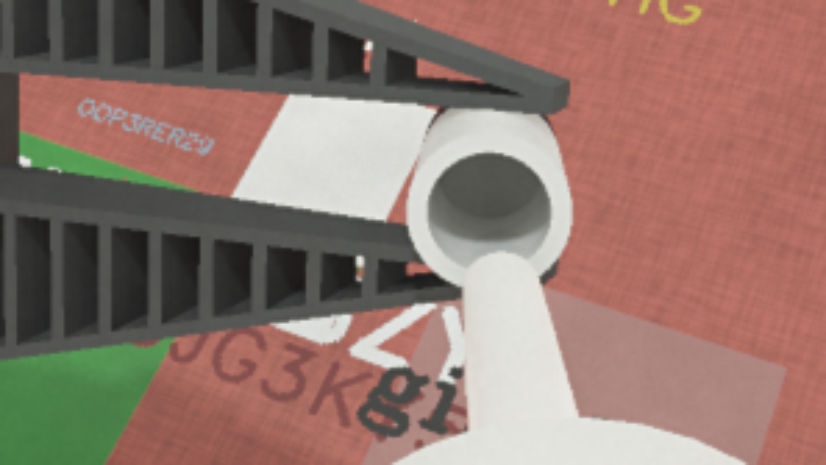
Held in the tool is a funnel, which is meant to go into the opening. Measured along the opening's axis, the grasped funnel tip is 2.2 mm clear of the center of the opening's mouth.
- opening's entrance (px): [488, 212]
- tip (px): [501, 287]
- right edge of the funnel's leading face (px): [539, 288]
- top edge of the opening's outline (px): [490, 152]
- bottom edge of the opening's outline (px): [486, 272]
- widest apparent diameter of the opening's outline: 125 px
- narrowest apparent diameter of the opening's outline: 120 px
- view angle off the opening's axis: 13 deg
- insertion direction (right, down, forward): [0.17, -0.19, 0.97]
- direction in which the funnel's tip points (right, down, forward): [0.10, -0.35, 0.93]
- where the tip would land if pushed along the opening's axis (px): [500, 282]
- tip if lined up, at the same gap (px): [488, 216]
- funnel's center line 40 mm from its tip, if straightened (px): [503, 399]

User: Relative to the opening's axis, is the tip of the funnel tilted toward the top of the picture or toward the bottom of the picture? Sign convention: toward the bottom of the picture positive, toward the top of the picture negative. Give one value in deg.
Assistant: -9

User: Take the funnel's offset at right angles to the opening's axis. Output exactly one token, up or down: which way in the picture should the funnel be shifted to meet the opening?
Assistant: up

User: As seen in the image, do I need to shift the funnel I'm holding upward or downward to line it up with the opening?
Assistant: upward

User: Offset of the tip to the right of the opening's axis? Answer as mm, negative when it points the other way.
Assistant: 2

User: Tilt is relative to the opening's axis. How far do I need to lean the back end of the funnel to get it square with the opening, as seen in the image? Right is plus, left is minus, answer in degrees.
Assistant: -4°

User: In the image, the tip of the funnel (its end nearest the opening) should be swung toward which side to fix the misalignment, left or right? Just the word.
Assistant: right
